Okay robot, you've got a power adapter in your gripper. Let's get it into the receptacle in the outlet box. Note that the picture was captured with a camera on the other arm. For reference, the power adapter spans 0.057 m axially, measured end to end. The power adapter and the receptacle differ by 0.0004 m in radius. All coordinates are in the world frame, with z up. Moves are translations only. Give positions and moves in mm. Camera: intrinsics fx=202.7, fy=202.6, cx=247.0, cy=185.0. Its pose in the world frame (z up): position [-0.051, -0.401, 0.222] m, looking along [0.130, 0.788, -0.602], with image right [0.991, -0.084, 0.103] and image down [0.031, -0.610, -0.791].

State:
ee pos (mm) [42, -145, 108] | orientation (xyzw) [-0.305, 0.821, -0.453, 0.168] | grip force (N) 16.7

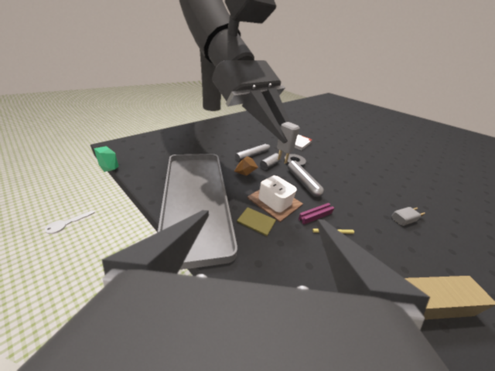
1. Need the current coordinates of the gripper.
[42, -145, 108]
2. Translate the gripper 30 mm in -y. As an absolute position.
[42, -175, 108]
